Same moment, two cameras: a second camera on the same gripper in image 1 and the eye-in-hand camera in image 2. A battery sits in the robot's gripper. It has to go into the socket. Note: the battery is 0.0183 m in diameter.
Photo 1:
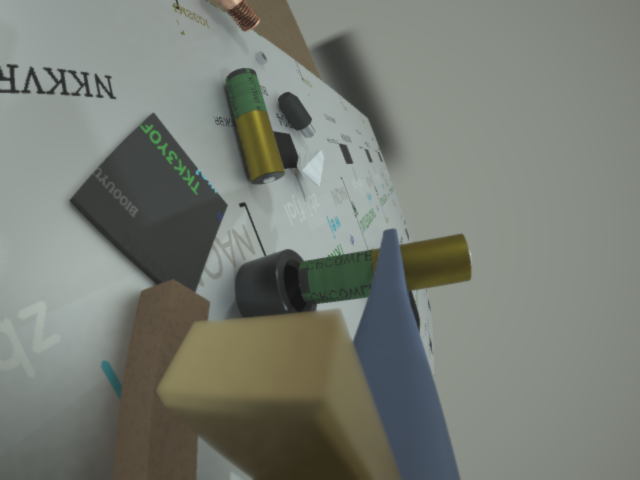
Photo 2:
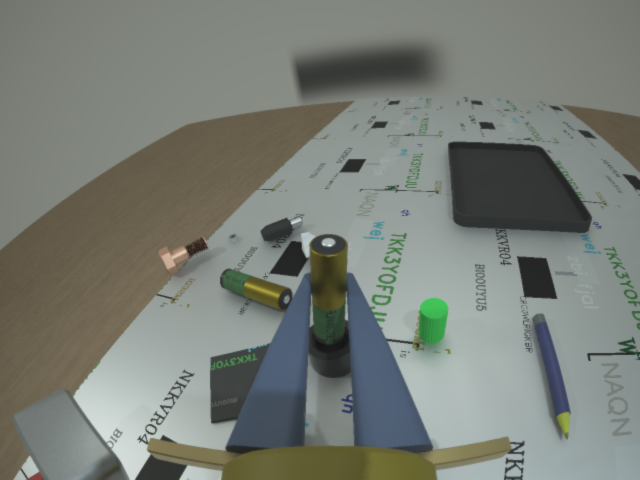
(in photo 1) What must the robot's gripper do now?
Tilt the battery's tail end 7 degrees toward the top of the picture and 5 degrees nearer to the camera, pivoting on its leading end. Shift the battery 0.8 mm toward the bottom of the picture. Then slide it straight in.
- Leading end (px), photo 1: [306, 283]
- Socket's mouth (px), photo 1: [298, 286]
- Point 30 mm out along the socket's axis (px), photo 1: [367, 267]
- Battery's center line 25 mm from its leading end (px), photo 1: [365, 274]
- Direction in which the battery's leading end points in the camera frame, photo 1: [-0.95, 0.17, 0.28]
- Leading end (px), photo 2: [329, 332]
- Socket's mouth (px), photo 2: [330, 337]
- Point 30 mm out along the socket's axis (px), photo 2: [322, 303]
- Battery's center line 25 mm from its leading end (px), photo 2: [329, 303]
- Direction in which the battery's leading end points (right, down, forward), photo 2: [0.02, 0.83, 0.56]
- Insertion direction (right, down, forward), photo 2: [0.17, 0.81, 0.56]
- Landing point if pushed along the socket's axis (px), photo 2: [330, 336]
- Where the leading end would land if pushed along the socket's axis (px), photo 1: [298, 285]
